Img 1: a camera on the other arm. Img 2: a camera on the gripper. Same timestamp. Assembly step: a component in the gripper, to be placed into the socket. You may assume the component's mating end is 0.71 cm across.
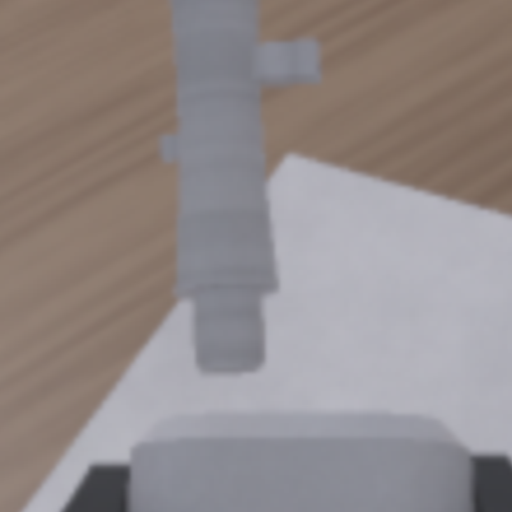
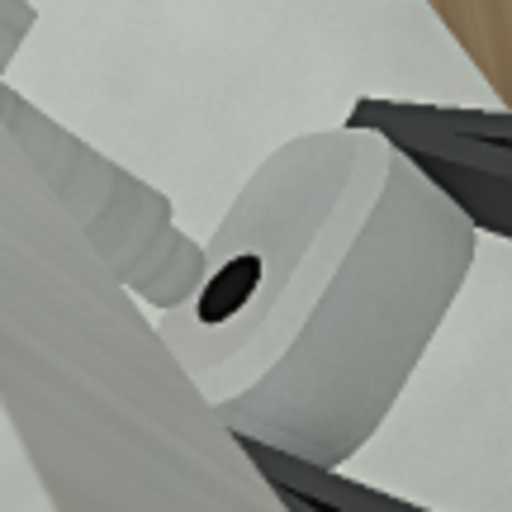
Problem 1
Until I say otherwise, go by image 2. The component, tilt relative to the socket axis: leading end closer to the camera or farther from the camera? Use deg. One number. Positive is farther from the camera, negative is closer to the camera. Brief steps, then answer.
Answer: Leading end at (181, 279)
10 mm back along its center line: (108, 225)
If it were straight, that would be at (108, 218)
The difference has a component of 3.8 px closer to the camera
At about 4.74 px/mm, that's 3.8 / 4.74 = 0.8 mm
Its tail end leans asin(0.8 / 10) = 5° that way, so its leading end points farther from the camera
Final answer: +5
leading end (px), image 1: (231, 370)
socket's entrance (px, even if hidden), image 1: (253, 426)
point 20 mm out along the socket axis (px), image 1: (256, 214)
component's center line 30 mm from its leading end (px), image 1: (217, 67)
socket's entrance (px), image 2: (229, 288)
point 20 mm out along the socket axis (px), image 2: (84, 166)
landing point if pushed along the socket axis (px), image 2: (216, 308)
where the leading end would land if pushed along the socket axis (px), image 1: (229, 426)
